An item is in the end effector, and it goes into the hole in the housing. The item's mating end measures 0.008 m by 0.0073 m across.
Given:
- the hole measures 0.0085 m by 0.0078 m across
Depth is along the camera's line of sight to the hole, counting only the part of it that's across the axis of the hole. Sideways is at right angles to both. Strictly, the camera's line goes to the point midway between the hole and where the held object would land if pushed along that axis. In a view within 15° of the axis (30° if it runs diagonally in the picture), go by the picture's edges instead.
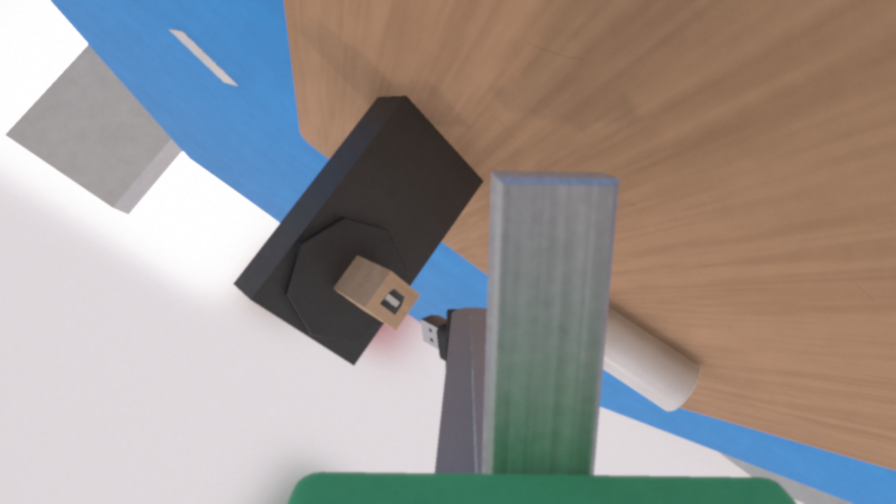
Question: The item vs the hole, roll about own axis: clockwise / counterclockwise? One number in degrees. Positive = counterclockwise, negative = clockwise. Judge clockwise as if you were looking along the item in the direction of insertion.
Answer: -39

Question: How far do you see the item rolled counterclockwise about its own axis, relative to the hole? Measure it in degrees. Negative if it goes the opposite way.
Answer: -39

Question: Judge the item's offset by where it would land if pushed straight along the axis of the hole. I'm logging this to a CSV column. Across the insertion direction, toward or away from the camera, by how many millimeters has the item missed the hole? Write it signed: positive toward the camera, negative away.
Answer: 1

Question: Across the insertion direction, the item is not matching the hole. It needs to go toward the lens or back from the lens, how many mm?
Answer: Back from the lens, 1 mm.

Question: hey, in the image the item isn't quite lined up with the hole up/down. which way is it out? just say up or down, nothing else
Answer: down
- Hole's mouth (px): (393, 301)
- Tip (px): (430, 326)
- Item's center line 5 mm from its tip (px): (439, 330)
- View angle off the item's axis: 39°
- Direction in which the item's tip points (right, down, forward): [-0.59, -0.21, 0.78]
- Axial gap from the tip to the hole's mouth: 28 mm
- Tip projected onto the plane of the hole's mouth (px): (390, 303)
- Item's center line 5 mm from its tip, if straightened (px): (438, 330)
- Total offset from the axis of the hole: 2 mm
